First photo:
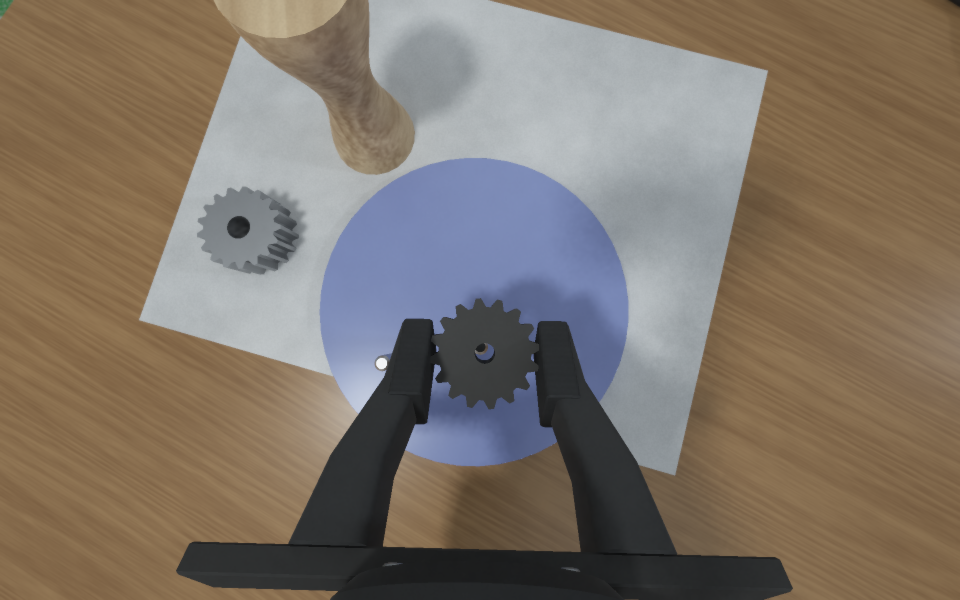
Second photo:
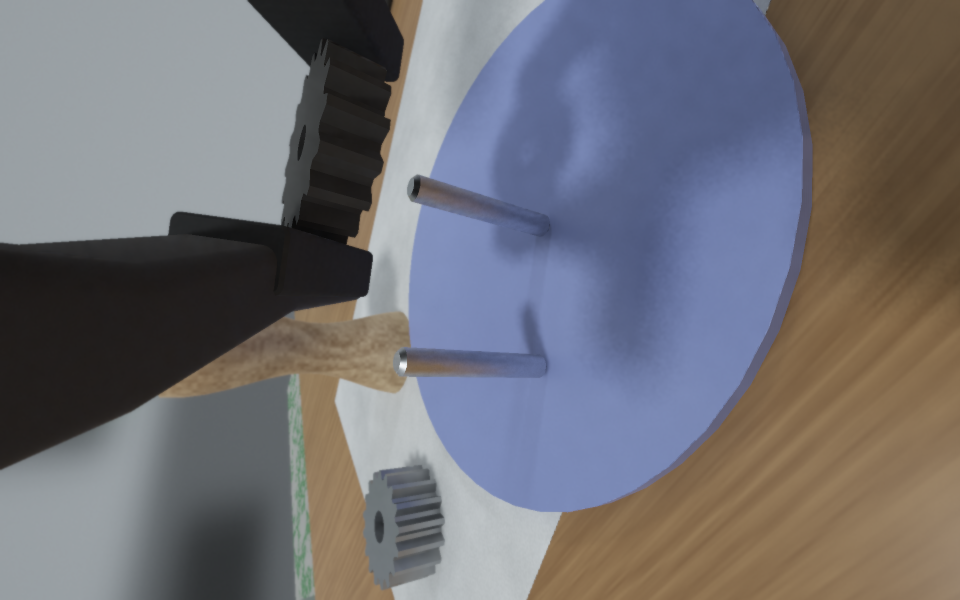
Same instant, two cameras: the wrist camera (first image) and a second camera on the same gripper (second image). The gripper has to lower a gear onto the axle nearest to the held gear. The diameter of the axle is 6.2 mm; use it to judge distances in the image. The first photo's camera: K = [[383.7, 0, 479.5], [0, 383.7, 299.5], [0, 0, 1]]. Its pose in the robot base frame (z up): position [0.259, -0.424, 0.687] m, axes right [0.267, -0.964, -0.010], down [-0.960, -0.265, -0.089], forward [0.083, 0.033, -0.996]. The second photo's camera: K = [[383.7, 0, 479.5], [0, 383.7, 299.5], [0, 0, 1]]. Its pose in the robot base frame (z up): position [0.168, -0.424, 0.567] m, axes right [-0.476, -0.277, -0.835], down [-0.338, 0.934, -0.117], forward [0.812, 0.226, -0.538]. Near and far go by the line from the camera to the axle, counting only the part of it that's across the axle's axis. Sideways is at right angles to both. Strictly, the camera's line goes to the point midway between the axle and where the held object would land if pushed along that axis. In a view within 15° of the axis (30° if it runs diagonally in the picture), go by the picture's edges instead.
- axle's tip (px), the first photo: [480, 346]
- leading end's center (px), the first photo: [484, 350]
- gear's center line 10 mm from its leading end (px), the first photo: [484, 353]
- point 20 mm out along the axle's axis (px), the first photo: [479, 348]
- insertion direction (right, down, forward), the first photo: [0.01, 0.09, 1.00]
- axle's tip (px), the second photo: [410, 186]
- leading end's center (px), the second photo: [354, 160]
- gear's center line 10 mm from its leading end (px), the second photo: [302, 143]
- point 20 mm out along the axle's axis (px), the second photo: [315, 158]
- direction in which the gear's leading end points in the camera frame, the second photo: [0.81, 0.12, 0.58]
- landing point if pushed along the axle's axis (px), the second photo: [413, 178]
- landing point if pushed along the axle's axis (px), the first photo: [484, 349]
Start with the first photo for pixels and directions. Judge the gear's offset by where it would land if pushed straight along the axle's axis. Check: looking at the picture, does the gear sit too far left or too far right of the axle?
Too far right
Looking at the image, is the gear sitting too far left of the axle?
No
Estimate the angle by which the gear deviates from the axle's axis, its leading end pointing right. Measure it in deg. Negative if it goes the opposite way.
-0.7
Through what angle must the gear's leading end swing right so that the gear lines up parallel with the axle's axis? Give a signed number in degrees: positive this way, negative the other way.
+0.7
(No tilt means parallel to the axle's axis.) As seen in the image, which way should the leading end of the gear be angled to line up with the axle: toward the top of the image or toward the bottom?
bottom
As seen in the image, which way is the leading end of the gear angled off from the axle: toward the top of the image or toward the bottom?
top
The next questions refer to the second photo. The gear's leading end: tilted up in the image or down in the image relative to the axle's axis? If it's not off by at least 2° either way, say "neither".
neither
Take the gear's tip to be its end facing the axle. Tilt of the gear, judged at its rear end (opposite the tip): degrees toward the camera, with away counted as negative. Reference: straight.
2.5°
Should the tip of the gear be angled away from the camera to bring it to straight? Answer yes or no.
no
